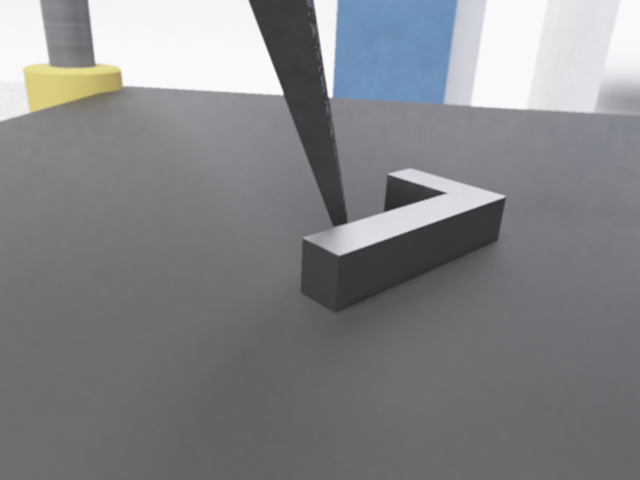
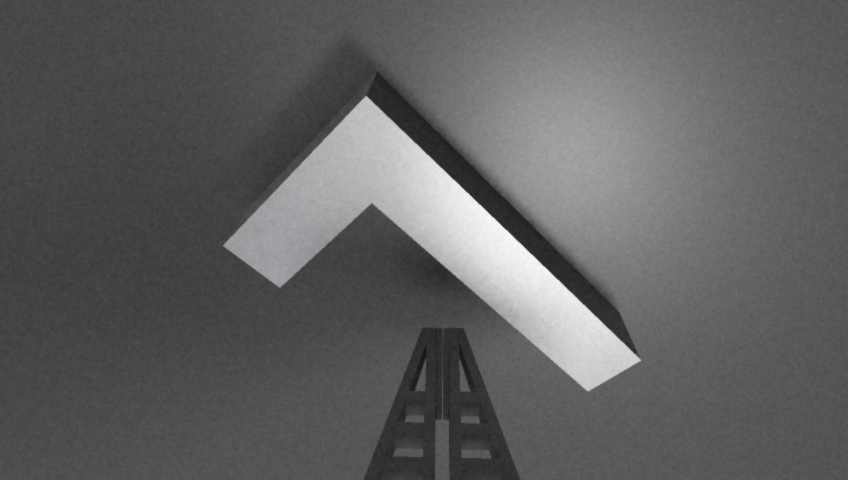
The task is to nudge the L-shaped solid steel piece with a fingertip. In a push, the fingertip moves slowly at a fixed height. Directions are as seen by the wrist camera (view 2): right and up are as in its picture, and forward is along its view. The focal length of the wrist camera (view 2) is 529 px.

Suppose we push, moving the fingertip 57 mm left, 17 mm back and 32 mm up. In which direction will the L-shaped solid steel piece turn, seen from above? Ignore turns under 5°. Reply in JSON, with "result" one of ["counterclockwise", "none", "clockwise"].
{"result": "clockwise"}
